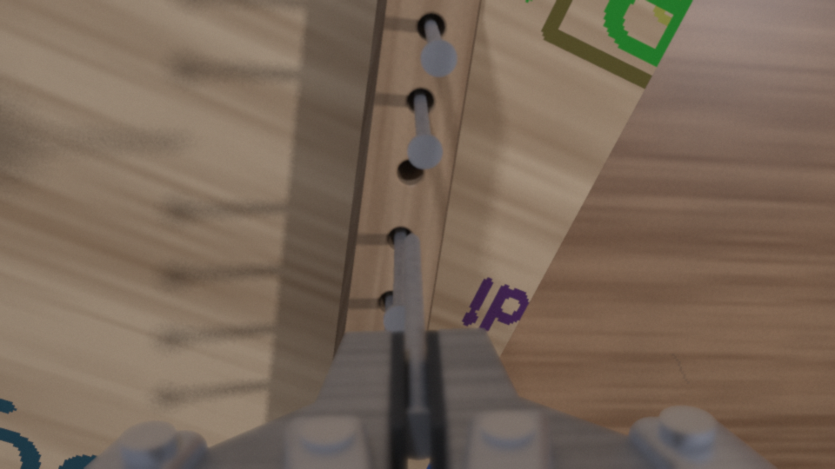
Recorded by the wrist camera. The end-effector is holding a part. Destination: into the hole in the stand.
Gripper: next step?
It's lined up and straight, so push it straight in.
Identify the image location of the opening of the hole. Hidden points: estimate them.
(410, 172)
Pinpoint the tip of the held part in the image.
(411, 234)
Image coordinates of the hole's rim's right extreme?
(423, 172)
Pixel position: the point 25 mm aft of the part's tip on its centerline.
(413, 296)
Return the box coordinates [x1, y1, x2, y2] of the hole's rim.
[396, 159, 423, 185]
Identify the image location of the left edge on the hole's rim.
(396, 173)
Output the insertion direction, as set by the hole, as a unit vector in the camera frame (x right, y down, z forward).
[-0.01, -0.34, 0.94]
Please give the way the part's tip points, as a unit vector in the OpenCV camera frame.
[-0.01, -0.34, 0.94]
